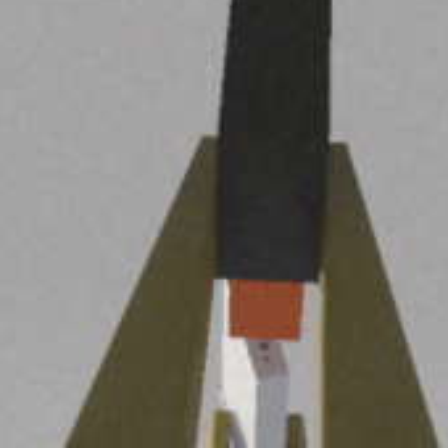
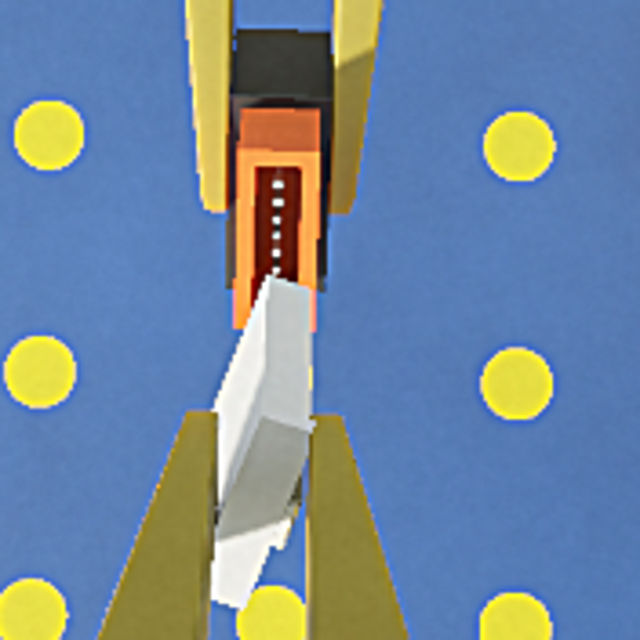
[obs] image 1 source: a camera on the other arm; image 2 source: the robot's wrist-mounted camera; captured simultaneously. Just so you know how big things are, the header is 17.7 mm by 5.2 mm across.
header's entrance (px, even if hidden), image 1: (268, 266)
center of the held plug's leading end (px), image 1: (256, 320)
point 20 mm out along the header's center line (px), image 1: (263, 361)
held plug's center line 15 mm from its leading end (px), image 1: (253, 386)
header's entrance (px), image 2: (276, 242)
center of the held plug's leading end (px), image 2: (259, 352)
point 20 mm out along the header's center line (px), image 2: (273, 326)
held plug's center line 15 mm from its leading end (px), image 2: (256, 428)
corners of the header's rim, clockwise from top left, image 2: (254, 165), (303, 167), (298, 316), (250, 315)
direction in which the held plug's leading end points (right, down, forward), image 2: [0.02, -0.31, 0.95]
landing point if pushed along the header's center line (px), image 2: (263, 277)
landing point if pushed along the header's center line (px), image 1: (259, 238)
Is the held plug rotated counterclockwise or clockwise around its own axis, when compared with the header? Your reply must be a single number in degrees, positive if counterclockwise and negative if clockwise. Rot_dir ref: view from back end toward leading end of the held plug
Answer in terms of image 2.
-18
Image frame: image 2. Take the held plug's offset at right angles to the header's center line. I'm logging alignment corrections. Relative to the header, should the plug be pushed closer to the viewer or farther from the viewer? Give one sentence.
It should be pushed closer to the viewer.
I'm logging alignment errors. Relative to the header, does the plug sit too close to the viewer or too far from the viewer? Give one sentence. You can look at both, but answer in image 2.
It sits too far from the viewer.
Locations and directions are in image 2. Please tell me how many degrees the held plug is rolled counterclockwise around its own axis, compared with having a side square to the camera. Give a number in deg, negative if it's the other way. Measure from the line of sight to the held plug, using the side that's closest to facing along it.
-17
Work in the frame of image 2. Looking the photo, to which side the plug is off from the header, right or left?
Left
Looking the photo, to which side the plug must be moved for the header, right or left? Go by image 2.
Right
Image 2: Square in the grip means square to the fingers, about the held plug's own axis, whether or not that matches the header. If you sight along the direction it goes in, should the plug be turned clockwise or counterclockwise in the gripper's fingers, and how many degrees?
Counterclockwise, 18 degrees
